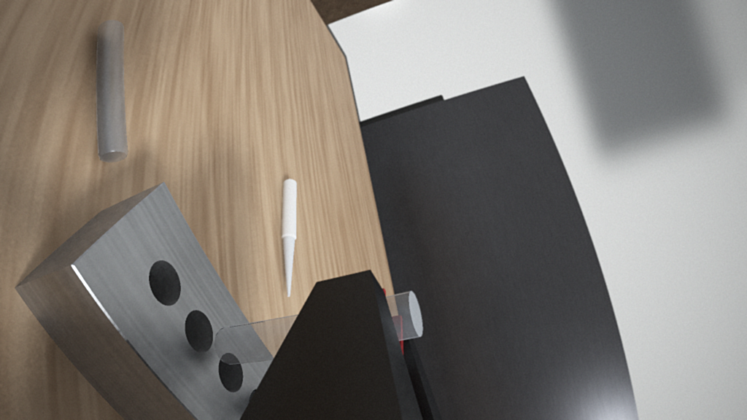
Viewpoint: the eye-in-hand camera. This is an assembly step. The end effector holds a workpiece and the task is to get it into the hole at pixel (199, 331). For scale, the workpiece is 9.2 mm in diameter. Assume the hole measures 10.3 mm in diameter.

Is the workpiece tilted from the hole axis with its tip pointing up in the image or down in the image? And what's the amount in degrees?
1° up
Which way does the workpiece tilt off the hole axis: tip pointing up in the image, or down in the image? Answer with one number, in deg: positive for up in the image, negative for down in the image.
1
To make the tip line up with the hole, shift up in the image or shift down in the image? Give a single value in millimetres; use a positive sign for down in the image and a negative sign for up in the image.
-4
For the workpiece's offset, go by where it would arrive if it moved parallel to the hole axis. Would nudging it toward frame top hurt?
No
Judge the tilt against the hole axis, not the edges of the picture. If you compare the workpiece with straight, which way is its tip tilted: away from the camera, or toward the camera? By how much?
Away from the camera, 2 degrees
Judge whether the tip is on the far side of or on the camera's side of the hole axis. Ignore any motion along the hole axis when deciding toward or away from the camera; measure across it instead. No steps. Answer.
Far side
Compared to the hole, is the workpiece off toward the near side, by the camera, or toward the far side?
Toward the far side, 4 mm.
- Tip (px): (225, 345)
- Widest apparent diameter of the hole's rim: 43 px
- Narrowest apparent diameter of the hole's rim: 27 px
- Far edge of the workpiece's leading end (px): (235, 343)
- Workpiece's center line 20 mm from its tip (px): (297, 335)
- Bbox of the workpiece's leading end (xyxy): [214, 329, 236, 362]
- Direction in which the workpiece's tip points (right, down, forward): [-0.93, 0.26, 0.26]
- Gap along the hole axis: 4 mm
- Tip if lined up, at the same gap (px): (212, 329)
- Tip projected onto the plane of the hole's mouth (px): (212, 347)
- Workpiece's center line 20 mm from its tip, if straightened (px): (298, 333)
